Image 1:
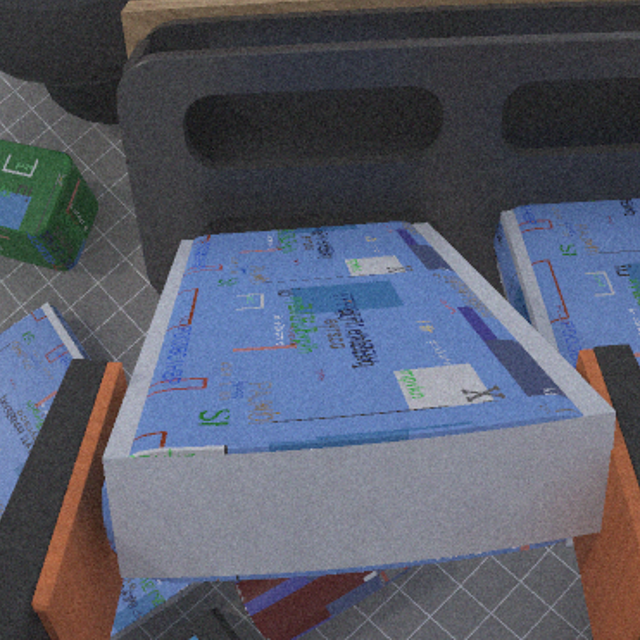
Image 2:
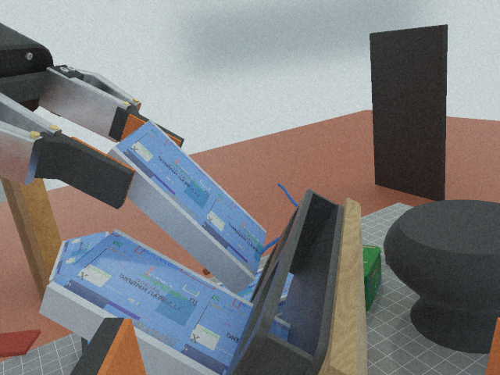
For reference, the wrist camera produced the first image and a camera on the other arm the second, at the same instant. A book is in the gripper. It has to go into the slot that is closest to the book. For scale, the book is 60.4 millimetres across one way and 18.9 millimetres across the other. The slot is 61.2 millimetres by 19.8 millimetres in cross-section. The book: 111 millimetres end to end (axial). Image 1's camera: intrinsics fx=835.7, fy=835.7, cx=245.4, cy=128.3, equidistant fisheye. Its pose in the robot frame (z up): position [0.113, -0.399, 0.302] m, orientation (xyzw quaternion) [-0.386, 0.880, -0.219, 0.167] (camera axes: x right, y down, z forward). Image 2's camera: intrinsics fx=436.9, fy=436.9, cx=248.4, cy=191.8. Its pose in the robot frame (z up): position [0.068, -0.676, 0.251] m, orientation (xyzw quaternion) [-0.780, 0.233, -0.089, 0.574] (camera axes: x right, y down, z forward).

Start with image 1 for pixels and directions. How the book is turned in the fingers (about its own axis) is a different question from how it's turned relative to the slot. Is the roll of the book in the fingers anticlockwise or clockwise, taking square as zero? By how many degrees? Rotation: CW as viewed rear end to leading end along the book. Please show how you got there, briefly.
Across its leading end, its midline runs from [180, 274] to [428, 256]
Square in the fingers, that would run from [180, 272] to [428, 258]
So it's rolled about 1° anticlockwise
Answer: 1° anticlockwise
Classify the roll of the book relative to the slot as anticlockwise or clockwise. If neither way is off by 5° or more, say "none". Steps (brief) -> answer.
Across its leading end, its midline runs from [180, 274] to [428, 256]
Matched to the slot, that would run from [180, 275] to [428, 255]
So it's rolled about 0°
Answer: none
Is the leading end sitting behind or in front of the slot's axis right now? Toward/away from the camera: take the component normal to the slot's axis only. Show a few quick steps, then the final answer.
Image 1: leading end at [305, 266], slot at [320, 247]
Image 2: leading end at [252, 259], slot at [264, 272]
Let g be the gap along the axis, d the offset away from image 1's camera, and s the offset to the right in image 1
s ≈ -3.5 mm
In image 1 it looks 4.7 mm out along the axis: 0.57 g + 0.82 d + 0.01 s = 4.7
In image 2 it looks 11.1 mm out along the axis: 1.0 g + 0.04 d - 0.05 s = 11.1
Solving: g = 11.0 mm, d = -1.9 mm
Answer: in front
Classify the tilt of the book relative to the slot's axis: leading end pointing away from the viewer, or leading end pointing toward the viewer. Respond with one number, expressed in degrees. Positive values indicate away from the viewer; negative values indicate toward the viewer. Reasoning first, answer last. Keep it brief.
If it were straight, the book would be seen about 36° from end-on
It's seen about 15° from end-on
Its rear end leans 36 - 15 = 21° toward the viewer, so its leading end points away from the viewer
Answer: 21
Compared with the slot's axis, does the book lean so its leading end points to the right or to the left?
left
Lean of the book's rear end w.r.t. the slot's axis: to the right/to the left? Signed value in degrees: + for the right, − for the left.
5
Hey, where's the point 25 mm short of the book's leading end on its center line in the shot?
[312, 296]
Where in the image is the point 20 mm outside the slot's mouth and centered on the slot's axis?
[319, 296]
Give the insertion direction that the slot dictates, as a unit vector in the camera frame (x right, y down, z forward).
[0.09, -0.45, 0.89]
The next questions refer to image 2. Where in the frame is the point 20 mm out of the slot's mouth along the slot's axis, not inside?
[237, 258]
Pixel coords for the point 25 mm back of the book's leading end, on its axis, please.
[225, 234]
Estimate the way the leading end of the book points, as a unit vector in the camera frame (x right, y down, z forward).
[0.70, 0.69, 0.20]
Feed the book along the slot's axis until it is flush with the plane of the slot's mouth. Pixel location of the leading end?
[266, 267]
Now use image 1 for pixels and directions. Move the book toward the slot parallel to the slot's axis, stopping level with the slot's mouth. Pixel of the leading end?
[306, 240]
